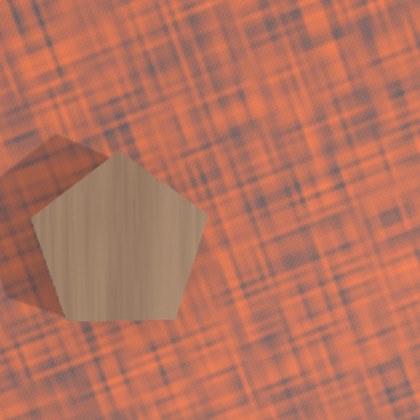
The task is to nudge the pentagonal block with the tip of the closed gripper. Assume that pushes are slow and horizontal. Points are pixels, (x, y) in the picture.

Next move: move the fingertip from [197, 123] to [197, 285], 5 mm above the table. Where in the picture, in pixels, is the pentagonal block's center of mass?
[116, 245]

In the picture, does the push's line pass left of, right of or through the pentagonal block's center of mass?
Right of it

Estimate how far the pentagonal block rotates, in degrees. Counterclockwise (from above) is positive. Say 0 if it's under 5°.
-44
